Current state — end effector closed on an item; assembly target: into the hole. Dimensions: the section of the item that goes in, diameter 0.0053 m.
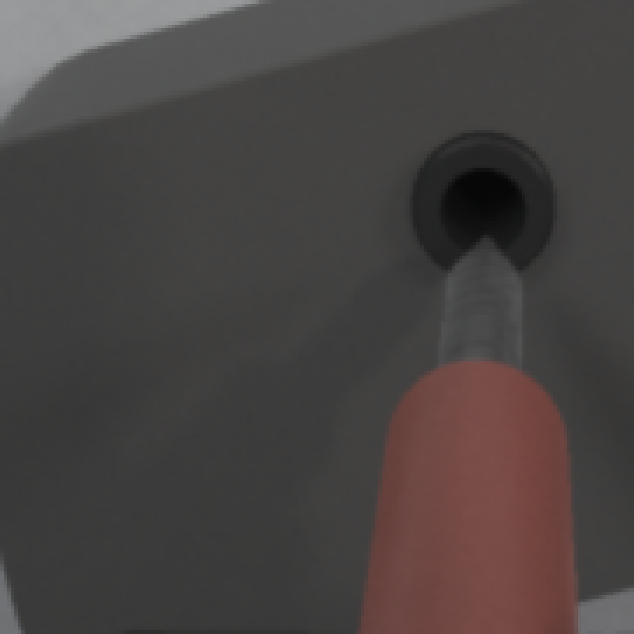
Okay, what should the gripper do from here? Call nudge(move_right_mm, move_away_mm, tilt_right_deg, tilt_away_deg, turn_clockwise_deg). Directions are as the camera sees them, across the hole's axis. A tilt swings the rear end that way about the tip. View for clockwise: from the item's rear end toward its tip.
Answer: nudge(-0.3, -0.1, 0, 0, 0)

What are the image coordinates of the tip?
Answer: [485, 241]

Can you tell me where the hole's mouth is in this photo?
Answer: [483, 211]

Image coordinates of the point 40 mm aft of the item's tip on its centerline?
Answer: [471, 595]

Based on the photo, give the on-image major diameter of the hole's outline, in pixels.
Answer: 87 px

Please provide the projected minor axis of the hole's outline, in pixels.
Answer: 86 px

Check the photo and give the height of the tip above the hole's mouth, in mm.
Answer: 5.2 mm

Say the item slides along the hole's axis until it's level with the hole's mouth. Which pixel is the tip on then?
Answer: [486, 212]
